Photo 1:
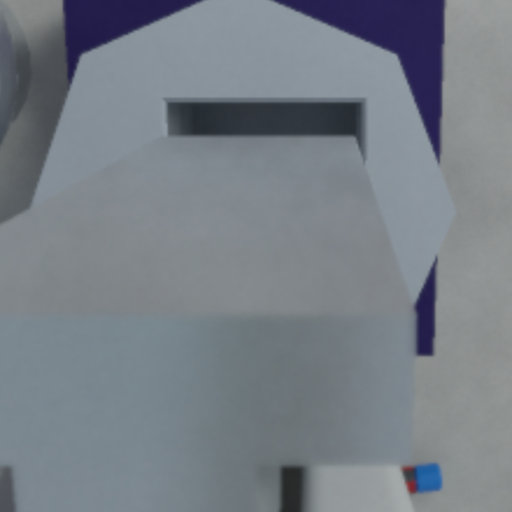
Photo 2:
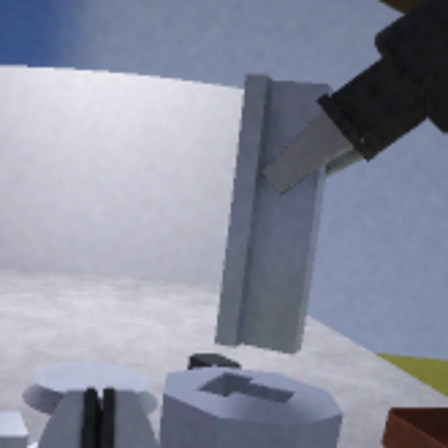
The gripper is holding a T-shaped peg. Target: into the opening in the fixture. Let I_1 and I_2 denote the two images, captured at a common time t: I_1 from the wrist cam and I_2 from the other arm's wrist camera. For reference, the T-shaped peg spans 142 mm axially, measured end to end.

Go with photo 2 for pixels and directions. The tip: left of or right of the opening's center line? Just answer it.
right

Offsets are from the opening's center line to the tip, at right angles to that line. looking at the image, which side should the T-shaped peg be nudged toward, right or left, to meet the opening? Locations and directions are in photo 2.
left

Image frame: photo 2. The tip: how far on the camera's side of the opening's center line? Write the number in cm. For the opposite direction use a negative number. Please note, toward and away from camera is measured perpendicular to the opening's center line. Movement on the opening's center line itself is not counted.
0.0
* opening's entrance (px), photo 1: (265, 200)
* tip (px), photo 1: (260, 230)
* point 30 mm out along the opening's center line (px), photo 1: (257, 221)
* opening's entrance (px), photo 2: (250, 388)
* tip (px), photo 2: (261, 344)
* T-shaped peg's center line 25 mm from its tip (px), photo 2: (268, 299)
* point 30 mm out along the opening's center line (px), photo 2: (258, 336)
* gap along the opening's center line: 2.6 cm
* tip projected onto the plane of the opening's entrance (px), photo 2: (255, 389)
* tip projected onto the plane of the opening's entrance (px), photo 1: (267, 211)
